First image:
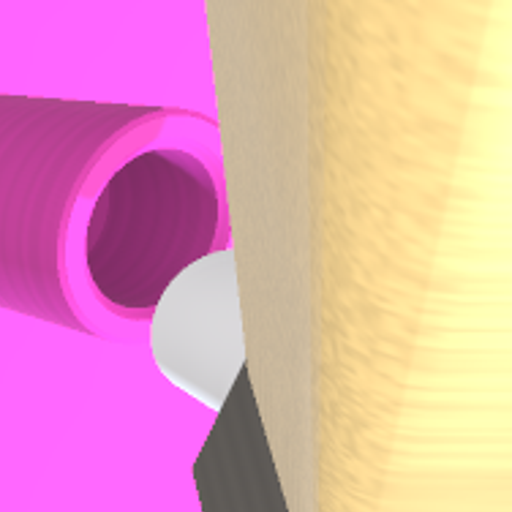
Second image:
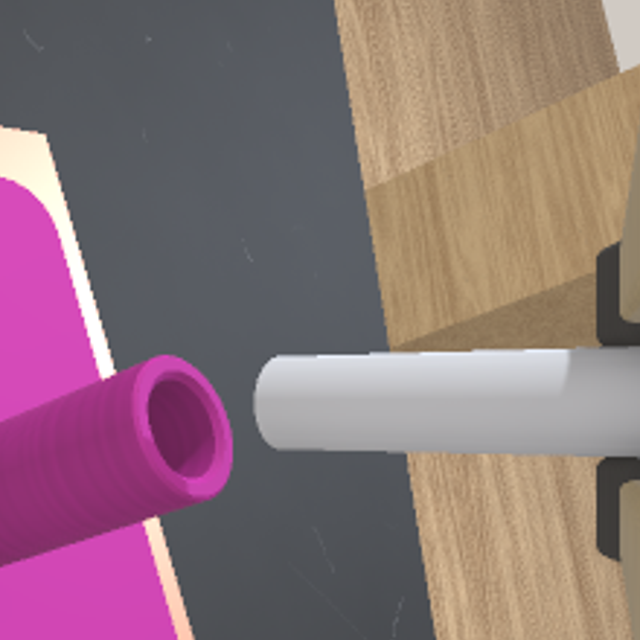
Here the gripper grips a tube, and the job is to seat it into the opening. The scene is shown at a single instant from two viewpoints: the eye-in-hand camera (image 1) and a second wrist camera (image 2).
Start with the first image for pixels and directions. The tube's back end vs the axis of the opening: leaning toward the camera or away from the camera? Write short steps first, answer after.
Tip at (222, 323)
10 mm back along its center line: (282, 353)
If it were straight, that would be at (328, 351)
The difference has a component of 36.9 px toward the camera
At about 13.02 px/mm, that's 36.9 / 13.02 = 2.8 mm
Its back end leans asin(2.8 / 10) = 16° that way, so its tip points away from the camera
Answer: toward

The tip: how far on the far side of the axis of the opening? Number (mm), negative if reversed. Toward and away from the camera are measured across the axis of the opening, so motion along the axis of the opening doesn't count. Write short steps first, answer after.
The first image: tip at (222, 323), opening at (158, 231)
The second image: tip at (280, 402), opening at (187, 426)
Let g be the gap along the axis, d the offset away from the first image's camera, and s the offset downward in the first image
s ≈ 4.7 mm
In the first image it looks 5.7 mm out along the axis: 0.6 g + 0.8 d - 0.03 s = 5.7
In the second image it looks 1.0 mm across the axis (down is positive): -0.91 d + 0.41 s = 1.0
Solving: g = 8.4 mm, d = 1.0 mm
Answer: +1.0

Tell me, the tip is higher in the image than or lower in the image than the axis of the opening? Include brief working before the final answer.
Tip at (222, 323), opening at (158, 231)
Gap along the axis ≈ 8.4 mm
Pushed straight in, it lands at (146, 303)
Its miss has a component of 73.5 px down in the image
Scale that way ≈ 15.66 px/mm
Offset = 73.5 / 15.66 = 4.7 mm
Answer: lower

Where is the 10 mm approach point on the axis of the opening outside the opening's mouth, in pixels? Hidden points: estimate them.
(253, 249)

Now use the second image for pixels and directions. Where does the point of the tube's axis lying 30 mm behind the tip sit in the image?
(570, 402)

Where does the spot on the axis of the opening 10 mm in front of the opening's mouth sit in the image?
(266, 397)

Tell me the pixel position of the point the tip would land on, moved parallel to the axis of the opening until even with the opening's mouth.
(215, 426)
